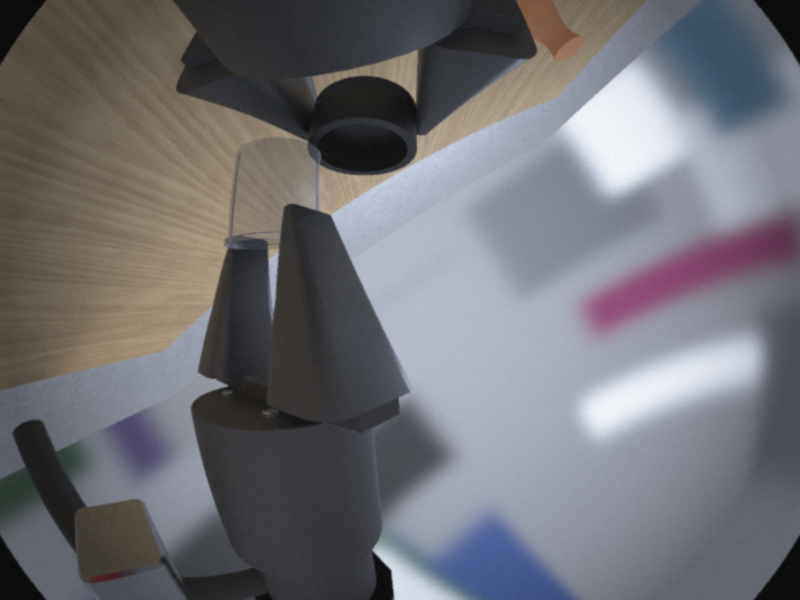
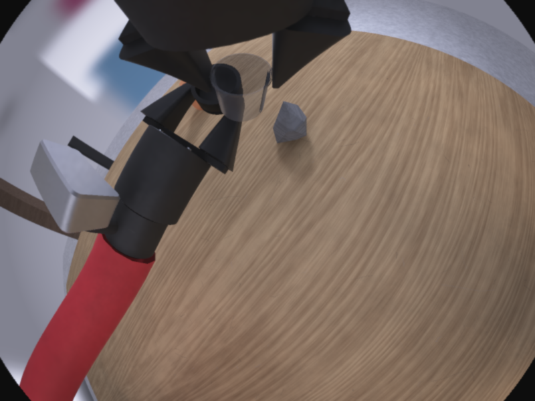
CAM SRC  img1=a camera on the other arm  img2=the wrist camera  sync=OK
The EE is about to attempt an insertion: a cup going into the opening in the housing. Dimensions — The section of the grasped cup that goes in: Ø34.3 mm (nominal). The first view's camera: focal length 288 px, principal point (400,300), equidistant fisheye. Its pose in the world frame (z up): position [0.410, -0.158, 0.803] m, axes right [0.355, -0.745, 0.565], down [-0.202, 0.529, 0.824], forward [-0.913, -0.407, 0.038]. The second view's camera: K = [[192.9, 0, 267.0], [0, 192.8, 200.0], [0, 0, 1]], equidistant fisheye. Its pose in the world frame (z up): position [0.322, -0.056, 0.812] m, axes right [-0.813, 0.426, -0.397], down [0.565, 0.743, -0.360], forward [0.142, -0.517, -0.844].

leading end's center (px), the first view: (278,155)
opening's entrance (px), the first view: (362,151)
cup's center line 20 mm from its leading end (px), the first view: (275,203)
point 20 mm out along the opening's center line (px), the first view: (359,194)
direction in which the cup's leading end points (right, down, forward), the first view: [-0.02, -1.00, -0.10]
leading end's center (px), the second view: (241,103)
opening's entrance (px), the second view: (215,82)
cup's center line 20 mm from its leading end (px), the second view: (241,87)
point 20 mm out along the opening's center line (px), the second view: (210,69)
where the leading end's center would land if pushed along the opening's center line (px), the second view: (242,104)
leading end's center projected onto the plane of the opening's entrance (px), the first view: (279,150)

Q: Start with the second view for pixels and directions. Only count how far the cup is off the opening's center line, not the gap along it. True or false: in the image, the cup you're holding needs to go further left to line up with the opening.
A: True

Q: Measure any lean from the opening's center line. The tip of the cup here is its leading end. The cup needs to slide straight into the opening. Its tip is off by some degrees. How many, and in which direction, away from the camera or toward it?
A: 7 degrees, toward the camera.

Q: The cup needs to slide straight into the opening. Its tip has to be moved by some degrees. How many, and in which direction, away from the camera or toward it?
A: 7 degrees, away from the camera.

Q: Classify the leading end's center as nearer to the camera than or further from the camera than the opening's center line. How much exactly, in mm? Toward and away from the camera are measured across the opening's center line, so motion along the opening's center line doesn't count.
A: nearer, 30.0 mm

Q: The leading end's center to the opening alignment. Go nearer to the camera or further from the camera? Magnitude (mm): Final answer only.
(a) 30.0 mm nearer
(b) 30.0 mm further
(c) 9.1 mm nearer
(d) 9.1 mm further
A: b

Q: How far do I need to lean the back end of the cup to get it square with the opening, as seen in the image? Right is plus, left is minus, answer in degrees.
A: -6°

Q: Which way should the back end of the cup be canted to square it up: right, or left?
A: It should be canted left.

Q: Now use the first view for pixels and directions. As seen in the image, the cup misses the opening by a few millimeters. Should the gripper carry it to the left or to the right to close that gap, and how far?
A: To the right, 33.4 mm

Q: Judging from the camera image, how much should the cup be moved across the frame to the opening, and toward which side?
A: 33.4 mm toward the right

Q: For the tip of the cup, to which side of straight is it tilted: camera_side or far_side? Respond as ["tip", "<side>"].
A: ["tip", "camera_side"]
